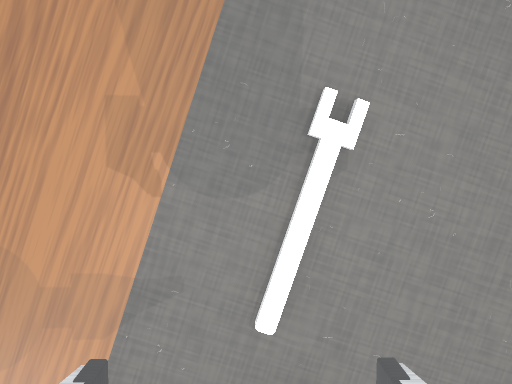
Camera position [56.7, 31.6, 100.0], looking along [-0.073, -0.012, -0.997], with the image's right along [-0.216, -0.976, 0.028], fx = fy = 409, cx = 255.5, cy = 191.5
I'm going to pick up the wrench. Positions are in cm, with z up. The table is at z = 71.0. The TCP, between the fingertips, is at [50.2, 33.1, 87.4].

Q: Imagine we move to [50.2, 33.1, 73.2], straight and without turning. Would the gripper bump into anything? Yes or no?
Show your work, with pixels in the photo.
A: Path of the gripper's tip: [243, 373] to [244, 264]
Height above the table: 16.4 cm to 2.2 cm
Nothing is in the way.
Answer: No
